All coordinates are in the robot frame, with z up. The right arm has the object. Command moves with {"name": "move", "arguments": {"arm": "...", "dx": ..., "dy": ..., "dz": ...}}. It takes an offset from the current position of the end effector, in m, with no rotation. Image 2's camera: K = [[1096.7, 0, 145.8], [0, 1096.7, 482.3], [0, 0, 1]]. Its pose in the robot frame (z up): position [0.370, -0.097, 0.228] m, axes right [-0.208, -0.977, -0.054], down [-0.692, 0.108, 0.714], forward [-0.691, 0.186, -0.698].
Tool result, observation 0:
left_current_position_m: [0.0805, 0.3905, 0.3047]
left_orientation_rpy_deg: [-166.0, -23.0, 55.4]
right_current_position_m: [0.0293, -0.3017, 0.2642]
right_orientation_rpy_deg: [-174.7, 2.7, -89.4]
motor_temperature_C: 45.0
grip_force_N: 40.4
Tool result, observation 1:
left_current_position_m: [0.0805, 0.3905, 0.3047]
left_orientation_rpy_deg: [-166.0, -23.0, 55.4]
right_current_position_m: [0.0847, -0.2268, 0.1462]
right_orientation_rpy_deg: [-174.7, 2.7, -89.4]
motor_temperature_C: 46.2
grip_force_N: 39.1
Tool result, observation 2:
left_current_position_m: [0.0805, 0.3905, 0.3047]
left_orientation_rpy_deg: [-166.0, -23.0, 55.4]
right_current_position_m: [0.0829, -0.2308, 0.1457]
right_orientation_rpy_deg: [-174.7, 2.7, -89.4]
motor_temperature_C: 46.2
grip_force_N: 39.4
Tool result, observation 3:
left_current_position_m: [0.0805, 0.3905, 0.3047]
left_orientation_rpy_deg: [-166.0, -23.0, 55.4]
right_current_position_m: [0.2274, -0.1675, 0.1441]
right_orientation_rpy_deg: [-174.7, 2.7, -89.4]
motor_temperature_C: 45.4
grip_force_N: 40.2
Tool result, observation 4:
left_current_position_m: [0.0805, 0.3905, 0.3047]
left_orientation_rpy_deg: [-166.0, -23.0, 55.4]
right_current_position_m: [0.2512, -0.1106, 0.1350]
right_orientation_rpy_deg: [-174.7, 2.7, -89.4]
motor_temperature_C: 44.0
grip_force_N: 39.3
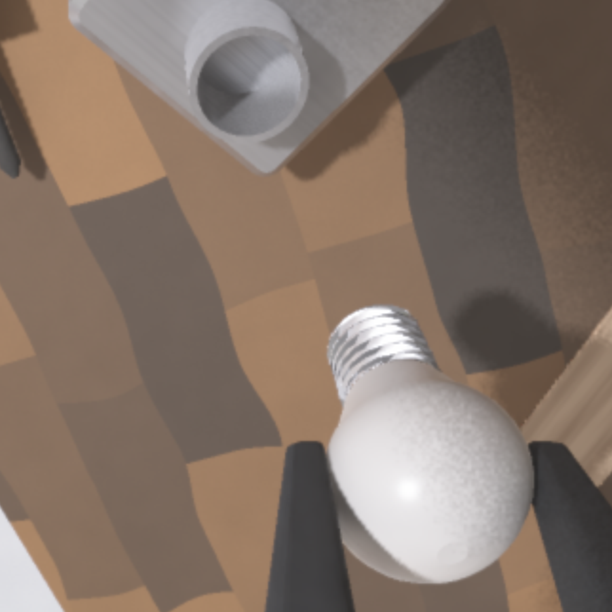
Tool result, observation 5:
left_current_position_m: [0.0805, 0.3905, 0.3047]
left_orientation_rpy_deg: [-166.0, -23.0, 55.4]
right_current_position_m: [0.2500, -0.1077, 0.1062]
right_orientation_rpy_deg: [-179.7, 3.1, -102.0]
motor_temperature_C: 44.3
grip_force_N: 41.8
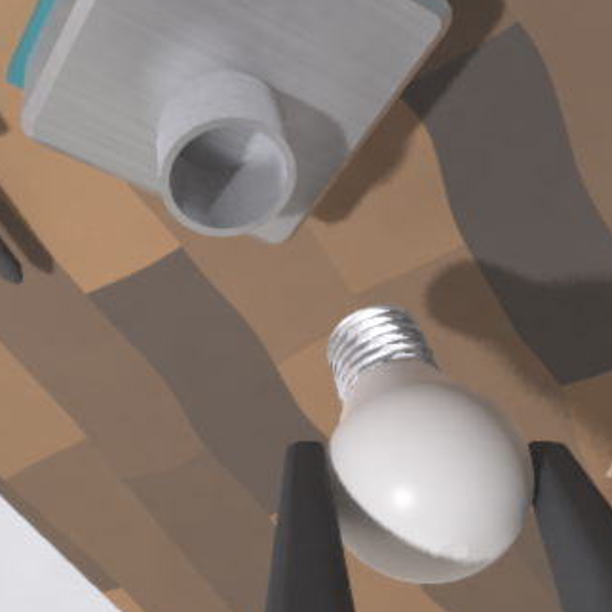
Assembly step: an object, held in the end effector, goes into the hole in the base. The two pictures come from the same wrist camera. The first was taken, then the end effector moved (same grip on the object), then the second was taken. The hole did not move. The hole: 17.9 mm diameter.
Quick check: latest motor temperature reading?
44.3 C
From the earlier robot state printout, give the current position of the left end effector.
[0.0805, 0.3905, 0.3047]
